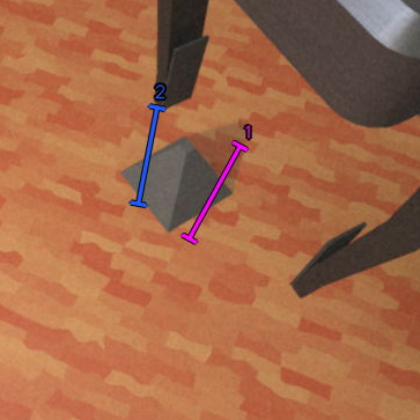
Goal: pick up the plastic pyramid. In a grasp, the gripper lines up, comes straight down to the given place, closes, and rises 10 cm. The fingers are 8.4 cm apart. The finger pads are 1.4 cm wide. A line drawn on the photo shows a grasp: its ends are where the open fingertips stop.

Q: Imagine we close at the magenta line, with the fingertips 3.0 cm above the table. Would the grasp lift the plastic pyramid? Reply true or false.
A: false
